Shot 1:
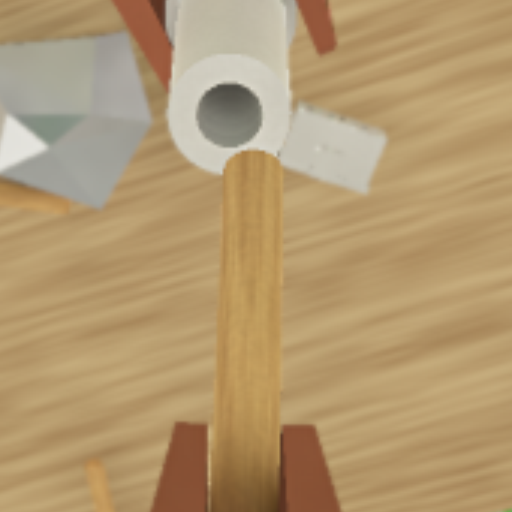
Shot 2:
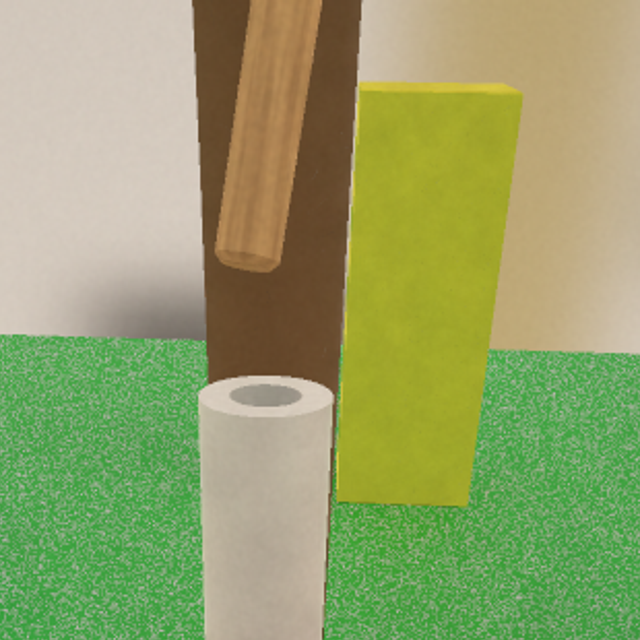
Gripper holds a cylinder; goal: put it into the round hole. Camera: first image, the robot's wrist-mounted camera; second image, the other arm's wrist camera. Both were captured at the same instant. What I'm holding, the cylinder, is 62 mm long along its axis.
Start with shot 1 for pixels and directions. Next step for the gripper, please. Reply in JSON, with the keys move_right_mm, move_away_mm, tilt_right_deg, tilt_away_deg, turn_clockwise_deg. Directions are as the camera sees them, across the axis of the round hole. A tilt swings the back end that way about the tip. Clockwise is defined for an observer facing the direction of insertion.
{"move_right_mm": -2.3, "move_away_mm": -1.0, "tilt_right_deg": 1, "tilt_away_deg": -21, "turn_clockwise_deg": 0}
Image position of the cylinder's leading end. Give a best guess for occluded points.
[253, 167]
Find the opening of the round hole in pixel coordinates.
[229, 115]
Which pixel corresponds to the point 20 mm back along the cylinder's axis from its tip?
[249, 331]
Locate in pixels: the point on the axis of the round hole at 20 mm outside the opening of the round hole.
[228, 199]
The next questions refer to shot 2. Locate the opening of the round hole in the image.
[265, 395]
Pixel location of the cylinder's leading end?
[246, 266]
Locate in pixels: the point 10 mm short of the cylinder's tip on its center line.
[265, 139]
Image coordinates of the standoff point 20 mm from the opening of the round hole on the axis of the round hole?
[268, 144]
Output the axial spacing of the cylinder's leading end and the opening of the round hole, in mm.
10.6 mm
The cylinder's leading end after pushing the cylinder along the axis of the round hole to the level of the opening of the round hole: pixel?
[246, 389]
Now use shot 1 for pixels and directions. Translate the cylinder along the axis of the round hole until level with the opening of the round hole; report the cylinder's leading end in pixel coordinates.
[253, 124]
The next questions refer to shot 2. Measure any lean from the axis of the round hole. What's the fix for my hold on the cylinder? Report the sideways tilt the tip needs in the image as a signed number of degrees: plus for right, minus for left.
9°
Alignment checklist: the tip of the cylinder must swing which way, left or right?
right
